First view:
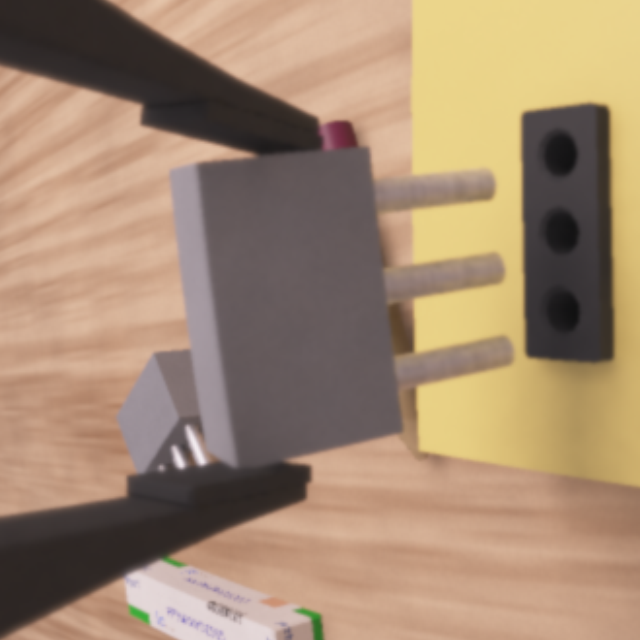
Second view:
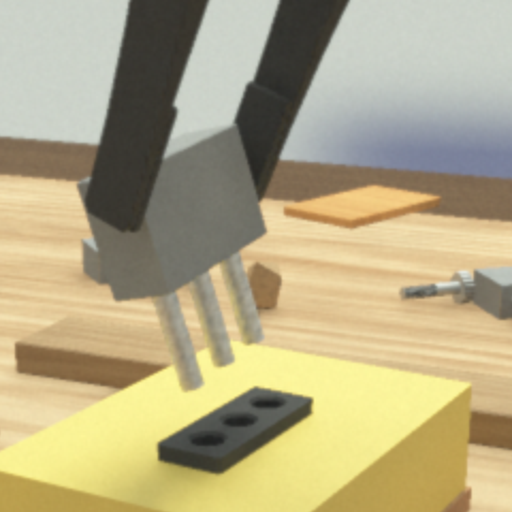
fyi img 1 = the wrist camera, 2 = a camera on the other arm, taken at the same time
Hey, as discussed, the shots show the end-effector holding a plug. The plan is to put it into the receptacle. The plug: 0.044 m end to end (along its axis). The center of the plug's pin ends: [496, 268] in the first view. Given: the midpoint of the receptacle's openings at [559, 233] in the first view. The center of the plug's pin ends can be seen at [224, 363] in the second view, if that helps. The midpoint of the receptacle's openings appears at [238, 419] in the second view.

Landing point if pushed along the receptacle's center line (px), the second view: [225, 426]
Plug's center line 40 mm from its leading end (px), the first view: [227, 311]
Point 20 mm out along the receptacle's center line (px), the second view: [238, 327]
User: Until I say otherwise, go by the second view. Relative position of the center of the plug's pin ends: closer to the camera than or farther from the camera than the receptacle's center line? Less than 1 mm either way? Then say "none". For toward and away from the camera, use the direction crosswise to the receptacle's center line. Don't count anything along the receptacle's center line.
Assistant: Closer
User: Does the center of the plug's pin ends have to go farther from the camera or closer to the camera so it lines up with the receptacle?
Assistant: Farther
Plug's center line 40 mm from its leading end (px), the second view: [165, 171]
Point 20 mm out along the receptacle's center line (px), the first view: [466, 233]
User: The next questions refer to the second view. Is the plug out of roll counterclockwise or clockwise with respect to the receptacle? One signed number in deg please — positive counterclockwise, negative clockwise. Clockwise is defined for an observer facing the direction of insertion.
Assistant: 0
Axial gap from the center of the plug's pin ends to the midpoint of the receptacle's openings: 13.8 mm
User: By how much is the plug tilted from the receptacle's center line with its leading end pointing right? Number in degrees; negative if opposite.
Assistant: 16
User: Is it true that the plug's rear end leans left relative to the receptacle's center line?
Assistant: Yes
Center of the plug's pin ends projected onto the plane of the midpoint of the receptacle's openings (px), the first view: [558, 265]
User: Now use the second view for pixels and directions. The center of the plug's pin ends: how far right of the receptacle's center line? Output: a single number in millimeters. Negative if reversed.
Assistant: -2.8
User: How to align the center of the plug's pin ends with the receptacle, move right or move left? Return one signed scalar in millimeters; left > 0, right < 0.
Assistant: -2.8
